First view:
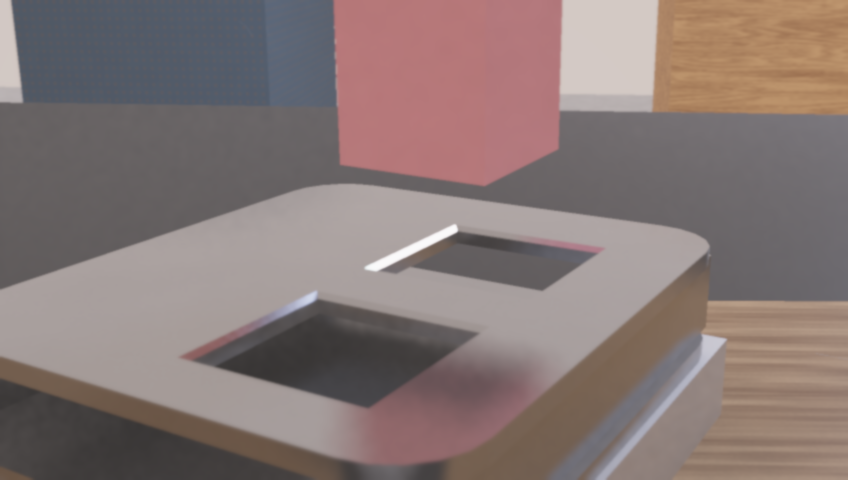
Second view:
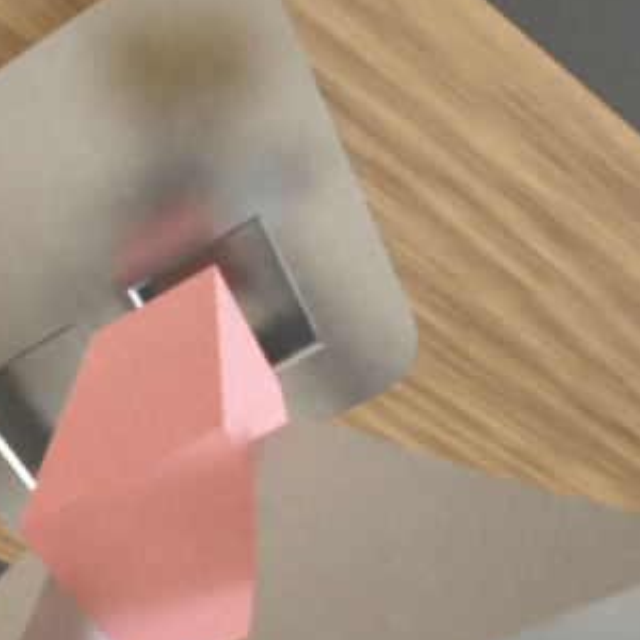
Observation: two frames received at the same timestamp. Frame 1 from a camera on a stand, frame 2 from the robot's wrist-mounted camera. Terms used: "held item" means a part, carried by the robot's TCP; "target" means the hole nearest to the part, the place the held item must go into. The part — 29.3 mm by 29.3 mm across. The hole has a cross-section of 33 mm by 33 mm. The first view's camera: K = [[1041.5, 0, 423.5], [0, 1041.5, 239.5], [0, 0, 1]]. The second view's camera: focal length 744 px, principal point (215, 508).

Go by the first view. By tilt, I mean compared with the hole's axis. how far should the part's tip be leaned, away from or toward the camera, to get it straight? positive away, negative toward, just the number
-2°
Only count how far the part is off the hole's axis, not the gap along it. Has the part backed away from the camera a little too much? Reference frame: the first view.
No
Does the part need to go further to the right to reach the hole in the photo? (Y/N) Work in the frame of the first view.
Y
